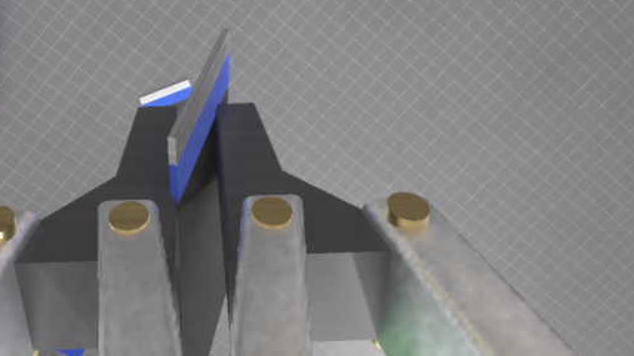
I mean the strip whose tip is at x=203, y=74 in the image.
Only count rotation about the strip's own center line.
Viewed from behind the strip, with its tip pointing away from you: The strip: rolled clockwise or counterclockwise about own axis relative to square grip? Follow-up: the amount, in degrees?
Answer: Counterclockwise, 17°
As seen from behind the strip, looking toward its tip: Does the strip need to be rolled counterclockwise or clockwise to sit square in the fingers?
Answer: Clockwise
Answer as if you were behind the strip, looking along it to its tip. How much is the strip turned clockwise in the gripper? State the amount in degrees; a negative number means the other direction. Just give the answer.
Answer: -17
